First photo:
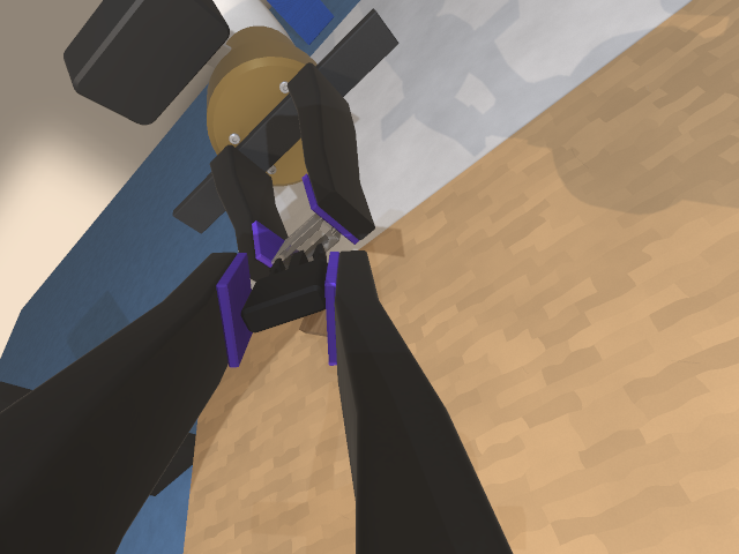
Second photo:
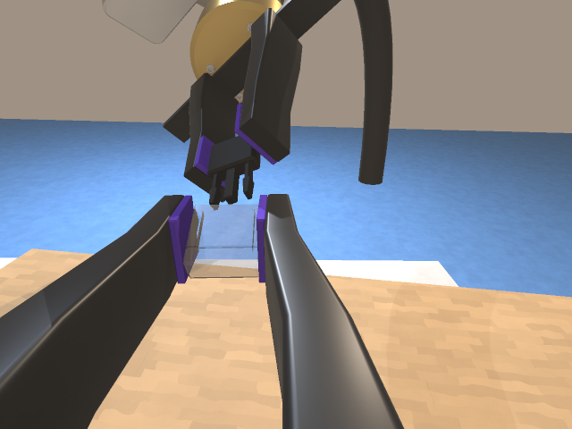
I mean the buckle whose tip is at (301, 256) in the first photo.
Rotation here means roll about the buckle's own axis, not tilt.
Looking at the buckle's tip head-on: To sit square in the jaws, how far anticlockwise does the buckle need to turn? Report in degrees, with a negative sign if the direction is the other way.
+19
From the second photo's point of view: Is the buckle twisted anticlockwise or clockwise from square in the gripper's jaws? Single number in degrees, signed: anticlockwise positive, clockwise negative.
-19
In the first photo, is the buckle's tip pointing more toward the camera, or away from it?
Away
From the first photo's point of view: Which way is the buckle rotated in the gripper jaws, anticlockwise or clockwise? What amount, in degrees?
Anticlockwise, 19°
